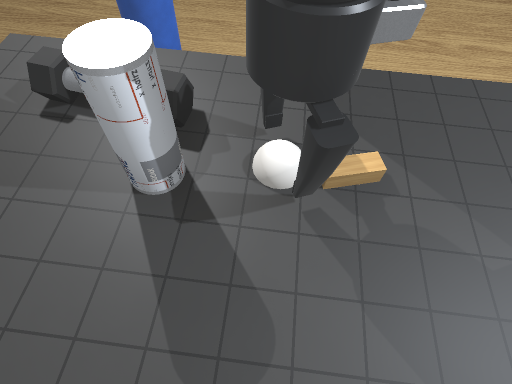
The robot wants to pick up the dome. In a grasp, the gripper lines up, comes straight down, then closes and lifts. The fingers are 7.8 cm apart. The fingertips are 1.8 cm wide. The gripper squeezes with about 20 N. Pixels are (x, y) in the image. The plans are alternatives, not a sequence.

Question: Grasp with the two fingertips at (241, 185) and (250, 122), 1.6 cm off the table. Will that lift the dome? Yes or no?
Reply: No

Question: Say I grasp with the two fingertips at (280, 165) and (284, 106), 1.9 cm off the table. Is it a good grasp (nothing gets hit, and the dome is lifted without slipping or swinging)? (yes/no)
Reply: no
